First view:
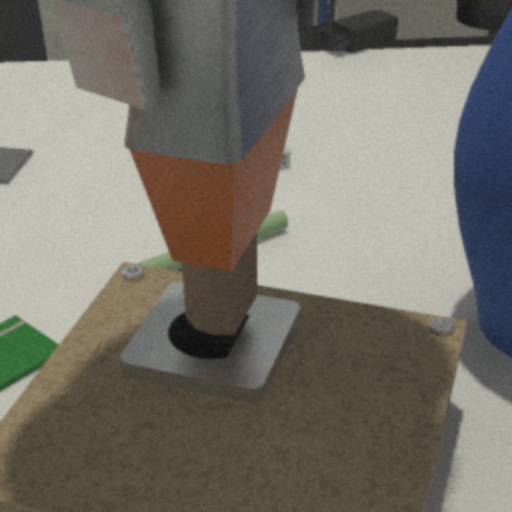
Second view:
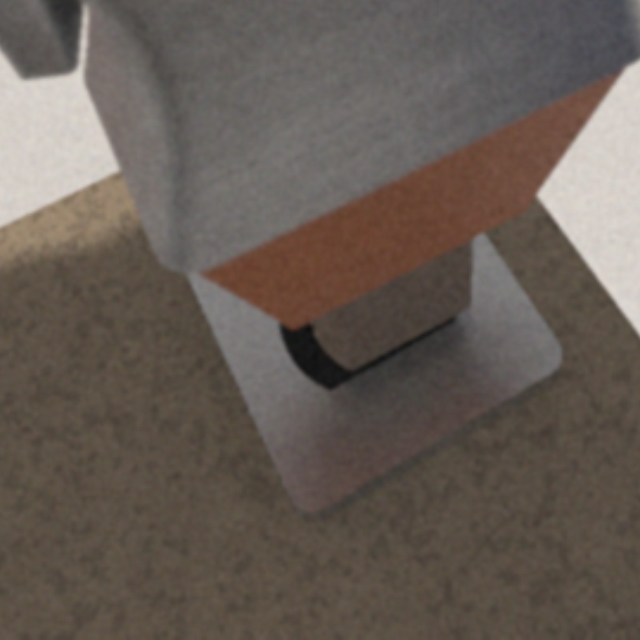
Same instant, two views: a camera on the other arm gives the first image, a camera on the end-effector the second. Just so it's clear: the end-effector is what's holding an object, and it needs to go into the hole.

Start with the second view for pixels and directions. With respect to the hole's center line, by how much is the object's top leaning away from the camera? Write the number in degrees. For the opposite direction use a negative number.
0
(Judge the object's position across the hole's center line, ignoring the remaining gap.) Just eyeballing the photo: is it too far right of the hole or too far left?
It's too far right.
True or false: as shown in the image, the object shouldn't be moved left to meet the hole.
False
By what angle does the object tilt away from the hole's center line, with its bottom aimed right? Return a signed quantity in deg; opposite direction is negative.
0
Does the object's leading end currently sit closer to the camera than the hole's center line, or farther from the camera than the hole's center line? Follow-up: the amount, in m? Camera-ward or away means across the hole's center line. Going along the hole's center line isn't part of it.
0.0017 m closer
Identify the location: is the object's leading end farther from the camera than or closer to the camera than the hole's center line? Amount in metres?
0.0017 m closer
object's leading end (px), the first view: (224, 312)
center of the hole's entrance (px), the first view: (212, 330)
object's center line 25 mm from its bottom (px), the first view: (222, 215)
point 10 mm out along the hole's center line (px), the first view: (211, 295)
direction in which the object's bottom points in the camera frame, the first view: [0.03, 0.71, 0.70]
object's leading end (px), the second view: (389, 301)
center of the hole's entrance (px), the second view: (366, 307)
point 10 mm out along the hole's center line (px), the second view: (361, 270)
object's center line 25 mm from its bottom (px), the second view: (379, 192)
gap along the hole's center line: 0.0046 m
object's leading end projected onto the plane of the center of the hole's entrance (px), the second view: (391, 318)
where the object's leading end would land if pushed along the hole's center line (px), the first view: (225, 328)
